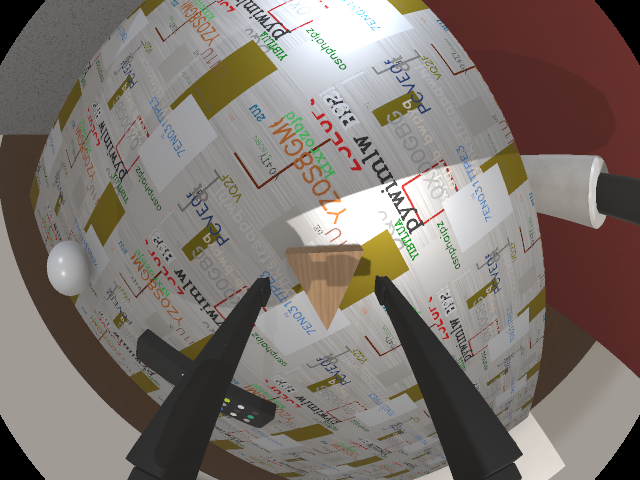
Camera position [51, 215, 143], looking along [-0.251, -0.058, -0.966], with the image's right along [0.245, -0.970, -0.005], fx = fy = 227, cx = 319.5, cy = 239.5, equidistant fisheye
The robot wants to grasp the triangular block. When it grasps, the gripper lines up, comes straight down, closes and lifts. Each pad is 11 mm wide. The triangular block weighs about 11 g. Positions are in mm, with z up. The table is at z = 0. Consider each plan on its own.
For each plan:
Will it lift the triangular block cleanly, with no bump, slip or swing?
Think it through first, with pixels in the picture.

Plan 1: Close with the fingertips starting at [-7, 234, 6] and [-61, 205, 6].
Open fingertips: [270, 261] and [297, 334]
Their height above the table: 6 mm
Way in: clear.
Between the pads: nothing. They close 8 mm to the side of it.
Answer: No.

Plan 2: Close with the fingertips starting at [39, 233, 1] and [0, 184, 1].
Open fingertips: [288, 192] and [346, 266]
Their height above the table: 1 mm
Way in: a finger hits the triangular block at [343, 280].
Answer: No.

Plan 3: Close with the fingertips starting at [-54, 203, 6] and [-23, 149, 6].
Open fingertips: [301, 328] and [383, 308]
Their height above the table: 6 mm
Way in: clear.
The fingers overlap it by 8 mm from their tips.
Width at the pads: 4 mm
Once gripped, the pads press on it about 20° from head-on.
Weight: about 11 g
Center of mass: [325, 277], 35 mm horizontally from the middle of where it's gripped
The pads can hold that.
Answer: Yes.
